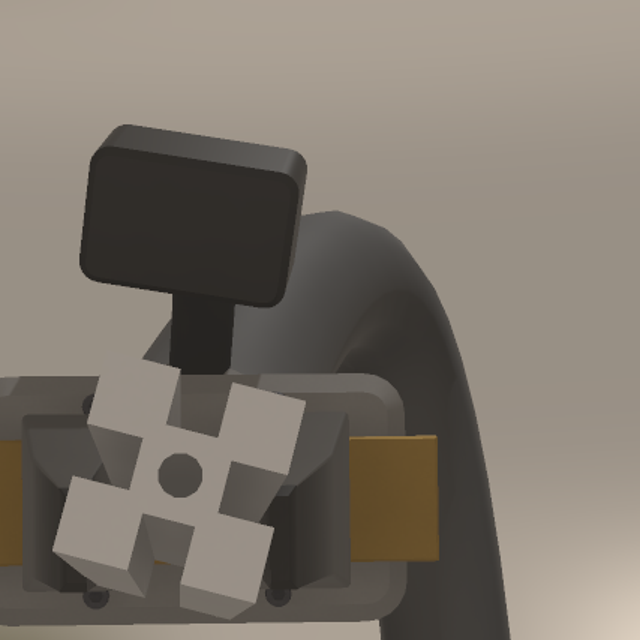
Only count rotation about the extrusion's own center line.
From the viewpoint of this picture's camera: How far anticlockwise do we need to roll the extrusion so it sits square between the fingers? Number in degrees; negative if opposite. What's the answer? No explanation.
15.0
